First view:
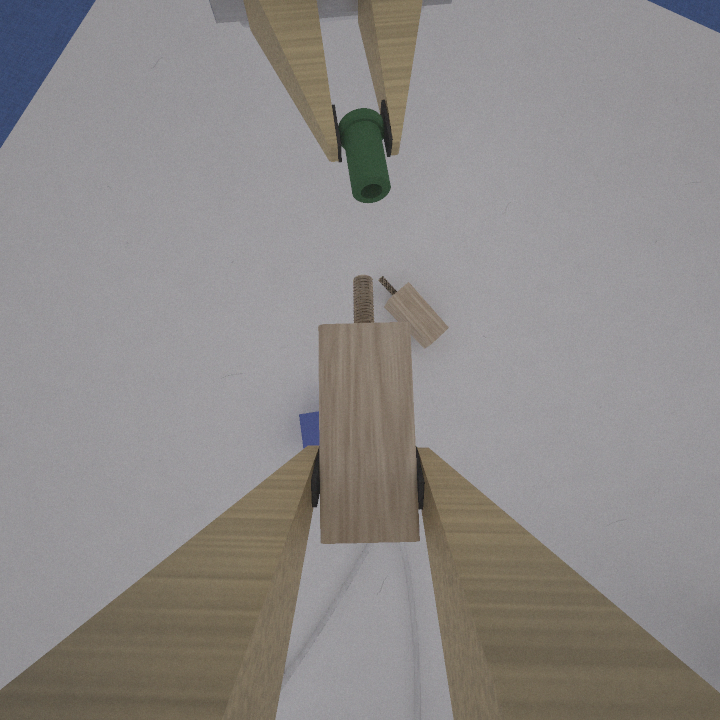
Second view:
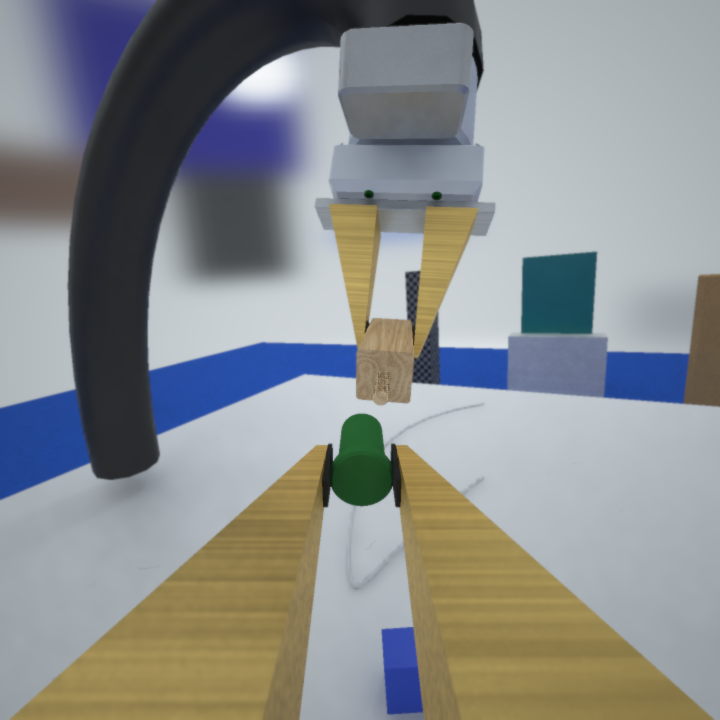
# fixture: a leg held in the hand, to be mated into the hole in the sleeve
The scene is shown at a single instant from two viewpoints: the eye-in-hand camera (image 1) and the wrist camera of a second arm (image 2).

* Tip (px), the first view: [362, 279]
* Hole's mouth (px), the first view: [371, 191]
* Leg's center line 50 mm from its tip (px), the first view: [367, 453]
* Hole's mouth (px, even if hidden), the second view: [361, 431]
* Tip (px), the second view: [380, 399]
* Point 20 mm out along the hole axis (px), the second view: [361, 403]
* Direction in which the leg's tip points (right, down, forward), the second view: [-0.12, 0.38, -0.92]
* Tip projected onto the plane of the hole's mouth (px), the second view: [384, 436]
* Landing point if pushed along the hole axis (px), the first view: [349, 197]
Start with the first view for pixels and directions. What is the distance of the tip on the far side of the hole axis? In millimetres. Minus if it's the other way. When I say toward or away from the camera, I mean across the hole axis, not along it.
0.7
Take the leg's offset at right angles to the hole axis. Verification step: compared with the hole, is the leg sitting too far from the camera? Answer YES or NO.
YES
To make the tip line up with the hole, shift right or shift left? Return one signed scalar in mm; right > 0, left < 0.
7.0
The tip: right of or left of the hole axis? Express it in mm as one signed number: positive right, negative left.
-7.0
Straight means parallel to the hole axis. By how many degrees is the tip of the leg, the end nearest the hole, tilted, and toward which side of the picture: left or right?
6° to the right
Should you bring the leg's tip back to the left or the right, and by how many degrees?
The left, 6°
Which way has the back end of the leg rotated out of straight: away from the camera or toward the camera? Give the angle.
Toward the camera, 6°
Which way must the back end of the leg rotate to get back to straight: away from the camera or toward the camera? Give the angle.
Away from the camera, 6°
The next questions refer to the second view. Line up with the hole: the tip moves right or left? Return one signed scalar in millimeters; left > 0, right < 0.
6.8
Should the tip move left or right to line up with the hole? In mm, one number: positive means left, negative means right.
6.8
